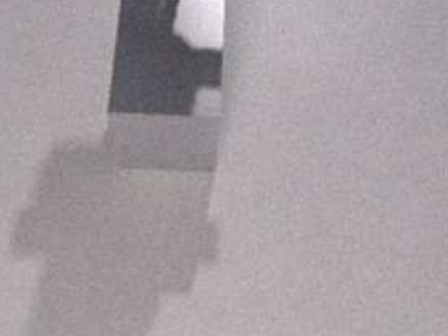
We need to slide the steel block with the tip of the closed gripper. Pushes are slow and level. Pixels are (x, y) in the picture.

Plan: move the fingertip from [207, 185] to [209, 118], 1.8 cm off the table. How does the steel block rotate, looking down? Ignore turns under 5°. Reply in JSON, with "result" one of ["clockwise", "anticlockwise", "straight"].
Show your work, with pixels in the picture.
In the picture, it goes mostly up.
The center of mass is at [169, 86]. Projected to the push's height, it's at [170, 100].
The push's line passes right of the center of mass.
Pushing up, right of the center of mass, turns it counterclockwise.
Answer: {"result": "anticlockwise"}
